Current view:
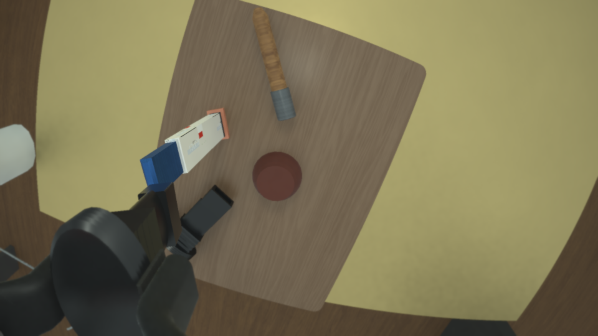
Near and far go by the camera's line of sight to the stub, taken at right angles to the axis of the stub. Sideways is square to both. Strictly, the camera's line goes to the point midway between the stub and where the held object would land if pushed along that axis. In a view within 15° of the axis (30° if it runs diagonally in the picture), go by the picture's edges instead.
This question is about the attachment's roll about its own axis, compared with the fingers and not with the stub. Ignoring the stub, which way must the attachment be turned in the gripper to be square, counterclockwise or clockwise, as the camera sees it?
It must be turned clockwise in the gripper.
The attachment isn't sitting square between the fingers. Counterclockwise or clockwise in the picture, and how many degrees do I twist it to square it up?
Clockwise, 5°
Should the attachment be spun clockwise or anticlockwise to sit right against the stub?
anticlockwise
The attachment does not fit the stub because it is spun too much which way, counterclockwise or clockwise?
clockwise
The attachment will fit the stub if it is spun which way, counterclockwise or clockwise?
counterclockwise
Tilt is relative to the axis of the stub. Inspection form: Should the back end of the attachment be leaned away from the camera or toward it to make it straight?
The back end should be leaned 15° away from the camera.
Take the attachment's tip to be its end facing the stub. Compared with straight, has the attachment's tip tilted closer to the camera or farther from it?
Farther from the camera.
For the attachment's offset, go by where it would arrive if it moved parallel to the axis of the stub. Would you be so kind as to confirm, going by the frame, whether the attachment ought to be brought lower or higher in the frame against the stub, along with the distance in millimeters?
Higher, 15.4 mm
